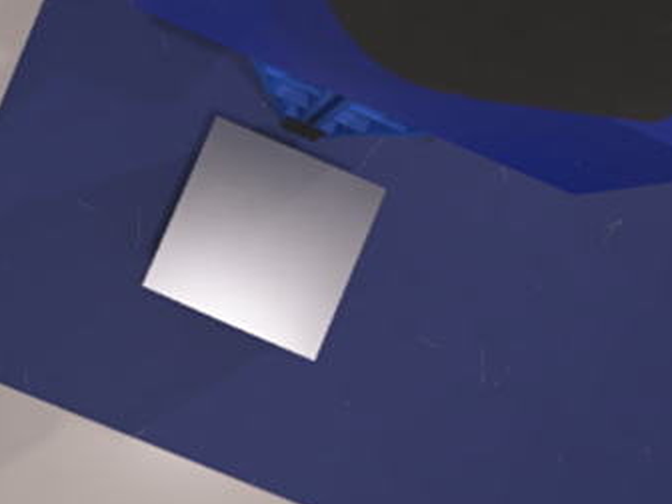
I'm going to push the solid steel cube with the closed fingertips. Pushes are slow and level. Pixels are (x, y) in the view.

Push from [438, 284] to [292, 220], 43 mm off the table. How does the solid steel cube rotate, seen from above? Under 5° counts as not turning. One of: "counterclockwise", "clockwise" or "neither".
counterclockwise
